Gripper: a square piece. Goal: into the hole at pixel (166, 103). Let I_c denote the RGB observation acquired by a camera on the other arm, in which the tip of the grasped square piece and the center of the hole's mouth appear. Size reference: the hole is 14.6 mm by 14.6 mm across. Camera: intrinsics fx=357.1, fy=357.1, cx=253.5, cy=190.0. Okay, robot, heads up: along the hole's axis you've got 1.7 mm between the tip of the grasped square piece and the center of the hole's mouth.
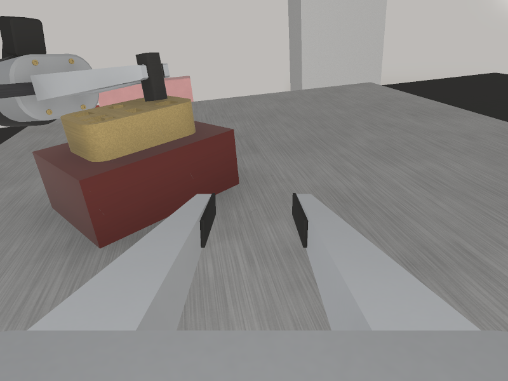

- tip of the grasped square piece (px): (156,100)
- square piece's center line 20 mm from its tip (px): (151,72)
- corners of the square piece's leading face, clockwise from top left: (143,101), (156,99), (169,98), (155,100)
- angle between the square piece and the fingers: 90°
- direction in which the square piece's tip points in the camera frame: [0.12, 0.95, 0.30]
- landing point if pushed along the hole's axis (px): (156,102)

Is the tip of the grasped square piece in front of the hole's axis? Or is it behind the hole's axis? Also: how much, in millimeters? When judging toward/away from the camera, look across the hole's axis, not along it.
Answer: Unclear from this view: somewhere between 6 mm in front and 11 mm behind. A closer look or another angle would help.

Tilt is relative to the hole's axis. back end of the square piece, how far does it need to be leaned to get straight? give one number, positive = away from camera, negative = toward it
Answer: -8°

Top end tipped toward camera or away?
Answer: away
